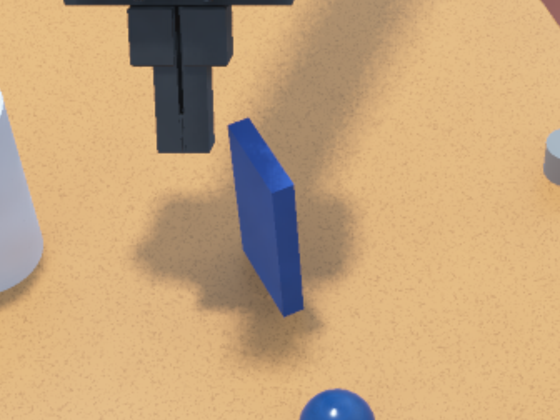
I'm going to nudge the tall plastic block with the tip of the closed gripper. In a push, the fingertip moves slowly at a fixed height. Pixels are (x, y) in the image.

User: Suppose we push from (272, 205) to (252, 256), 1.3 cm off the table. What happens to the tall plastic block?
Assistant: It slides, and turns counterclockwise by about 30° (seen from above).
